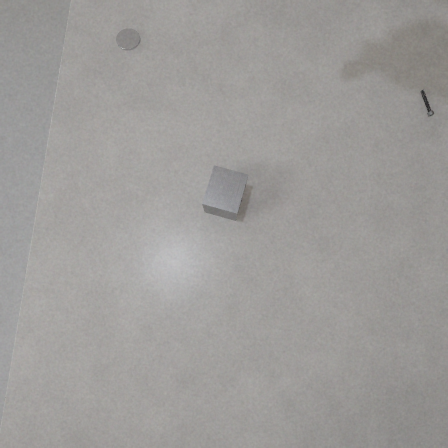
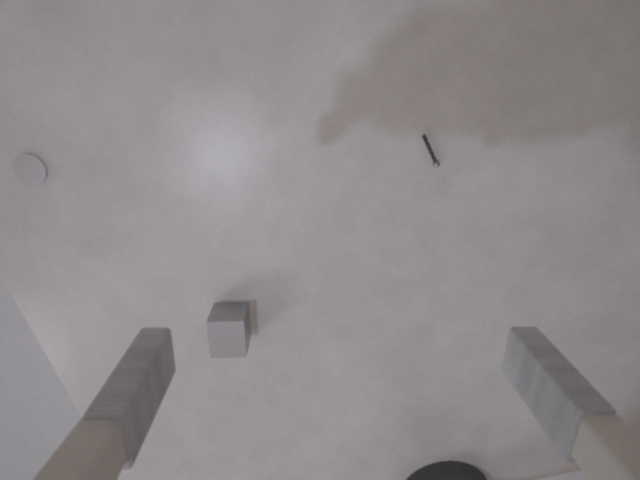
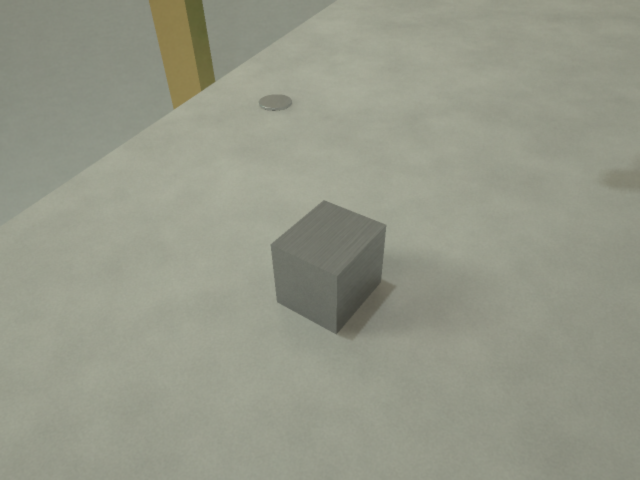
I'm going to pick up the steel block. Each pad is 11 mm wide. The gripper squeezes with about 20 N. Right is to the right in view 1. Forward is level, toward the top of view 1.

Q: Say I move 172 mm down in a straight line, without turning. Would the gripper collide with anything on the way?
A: No
